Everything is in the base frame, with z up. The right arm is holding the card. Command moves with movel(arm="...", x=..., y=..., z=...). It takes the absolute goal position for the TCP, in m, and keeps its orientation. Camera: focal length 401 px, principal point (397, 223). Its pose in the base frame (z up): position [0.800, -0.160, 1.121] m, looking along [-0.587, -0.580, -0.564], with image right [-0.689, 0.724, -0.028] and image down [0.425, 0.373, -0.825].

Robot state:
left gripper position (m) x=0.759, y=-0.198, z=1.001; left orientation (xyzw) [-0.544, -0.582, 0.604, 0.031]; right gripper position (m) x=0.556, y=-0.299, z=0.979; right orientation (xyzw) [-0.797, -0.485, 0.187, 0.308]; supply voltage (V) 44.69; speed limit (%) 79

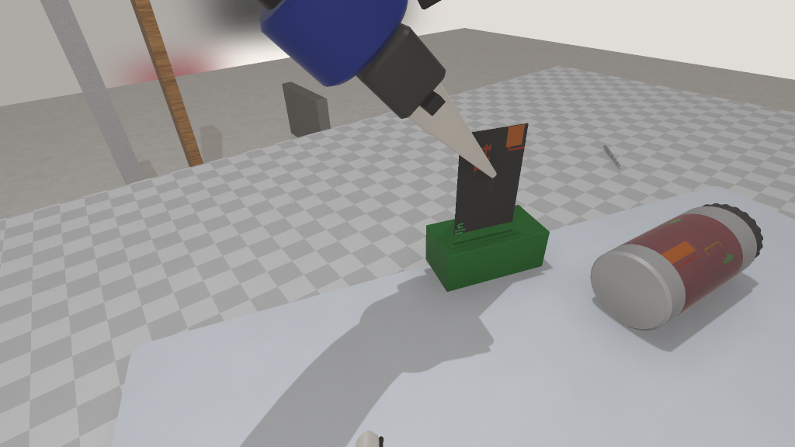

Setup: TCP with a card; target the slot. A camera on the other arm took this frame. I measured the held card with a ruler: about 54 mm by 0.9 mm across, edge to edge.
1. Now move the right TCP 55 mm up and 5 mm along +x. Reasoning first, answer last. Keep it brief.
Now at x=0.556, y=-0.299, z=0.979
Move by x=0.005, y=0.000, z=0.055
x: 0.556 + 0.005 = 0.561
y: -0.299 + 0.000 = -0.299
z: 0.979 + 0.055 = 1.034
So: movel(arm="right", x=0.561, y=-0.299, z=1.034)

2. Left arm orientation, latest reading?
[-0.544, -0.582, 0.604, 0.031]
